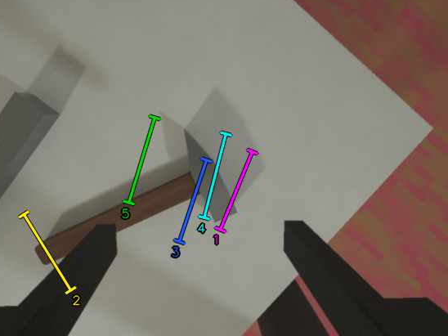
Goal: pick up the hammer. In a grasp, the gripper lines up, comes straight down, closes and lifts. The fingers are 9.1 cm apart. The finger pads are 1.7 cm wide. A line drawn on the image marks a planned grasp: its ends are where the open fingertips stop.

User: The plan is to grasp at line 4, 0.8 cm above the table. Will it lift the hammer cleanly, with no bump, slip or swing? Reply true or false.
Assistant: true
